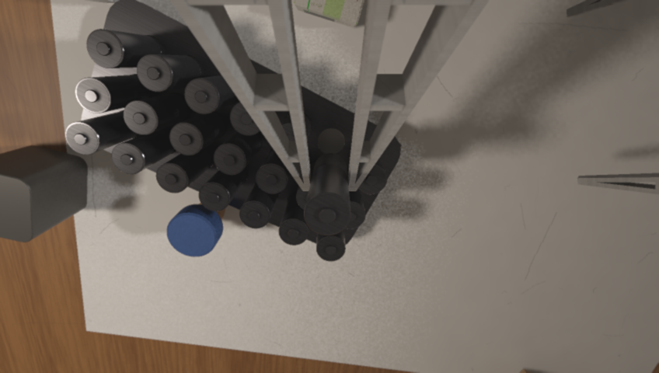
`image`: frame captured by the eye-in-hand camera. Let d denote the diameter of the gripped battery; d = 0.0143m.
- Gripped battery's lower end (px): (330, 168)
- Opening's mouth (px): (331, 142)
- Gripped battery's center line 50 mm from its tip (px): (327, 214)
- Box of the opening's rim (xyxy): [317, 128, 345, 155]
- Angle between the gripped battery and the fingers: 42.2°

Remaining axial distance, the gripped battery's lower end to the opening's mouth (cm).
Can't tell exactly when looking along the axis: probably 3.10 to 5.00 cm. A side view would help.
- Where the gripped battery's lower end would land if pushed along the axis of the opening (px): (330, 149)
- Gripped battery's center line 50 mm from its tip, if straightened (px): (330, 218)

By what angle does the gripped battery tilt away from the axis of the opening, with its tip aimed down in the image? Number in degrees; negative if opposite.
1.2

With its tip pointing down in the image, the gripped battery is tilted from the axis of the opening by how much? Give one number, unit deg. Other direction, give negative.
1.2

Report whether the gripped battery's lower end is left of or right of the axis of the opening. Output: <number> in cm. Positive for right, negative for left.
-0.05

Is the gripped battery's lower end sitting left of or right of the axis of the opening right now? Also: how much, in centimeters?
Left, 0.05 cm

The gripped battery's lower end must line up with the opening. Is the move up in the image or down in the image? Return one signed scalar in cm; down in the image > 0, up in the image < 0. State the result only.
-0.40

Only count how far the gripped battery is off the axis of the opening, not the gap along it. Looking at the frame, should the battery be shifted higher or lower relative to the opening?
Higher

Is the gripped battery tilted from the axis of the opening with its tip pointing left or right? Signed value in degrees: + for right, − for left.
1.2

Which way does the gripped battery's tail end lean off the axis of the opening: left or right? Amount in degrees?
Left, 1.2°
